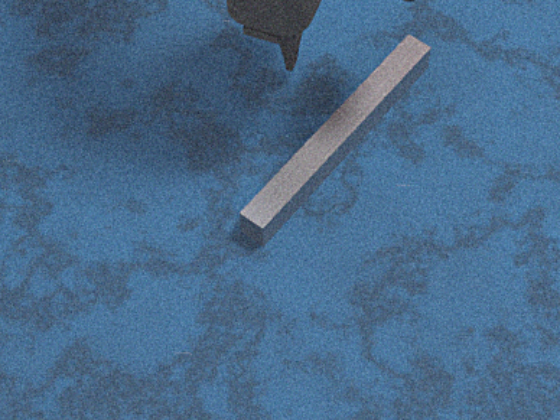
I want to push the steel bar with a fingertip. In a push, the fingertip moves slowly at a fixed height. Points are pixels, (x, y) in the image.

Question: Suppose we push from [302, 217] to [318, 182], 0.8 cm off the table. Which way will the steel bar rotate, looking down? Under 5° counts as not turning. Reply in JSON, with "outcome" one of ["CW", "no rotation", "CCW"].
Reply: {"outcome": "no rotation"}

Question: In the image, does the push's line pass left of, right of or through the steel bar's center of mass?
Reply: Through it

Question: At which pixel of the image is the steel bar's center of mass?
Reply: [338, 136]

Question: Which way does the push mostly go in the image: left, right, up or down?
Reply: up
